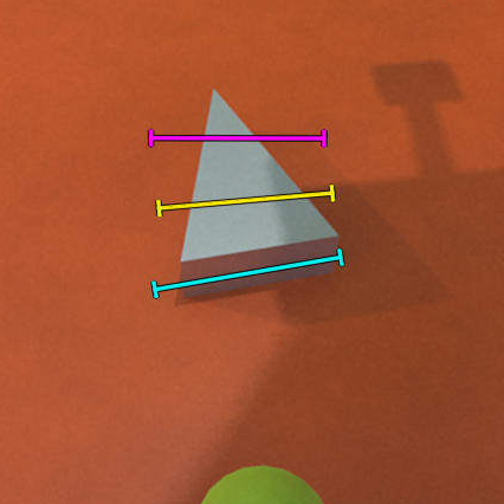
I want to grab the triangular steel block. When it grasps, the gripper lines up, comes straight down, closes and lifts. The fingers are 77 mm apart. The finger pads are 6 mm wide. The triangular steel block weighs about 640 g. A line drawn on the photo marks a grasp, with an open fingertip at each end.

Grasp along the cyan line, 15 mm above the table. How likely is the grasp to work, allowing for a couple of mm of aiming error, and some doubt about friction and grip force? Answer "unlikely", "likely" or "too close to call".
unlikely
